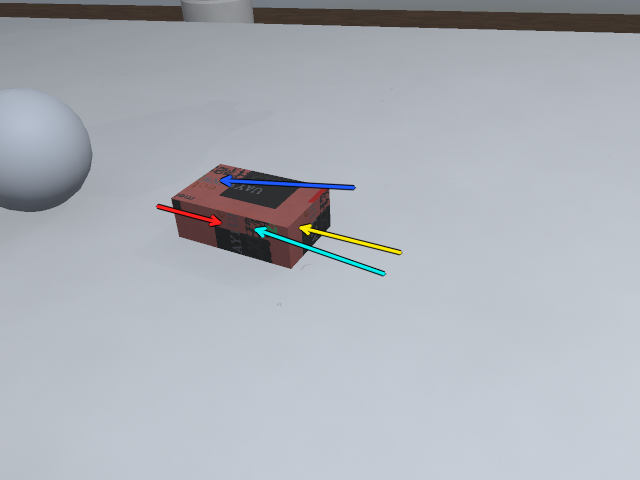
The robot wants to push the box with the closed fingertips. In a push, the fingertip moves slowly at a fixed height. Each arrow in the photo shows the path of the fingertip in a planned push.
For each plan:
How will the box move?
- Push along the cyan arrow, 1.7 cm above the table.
It slides, and turns clockwise by about 15° (seen from above).
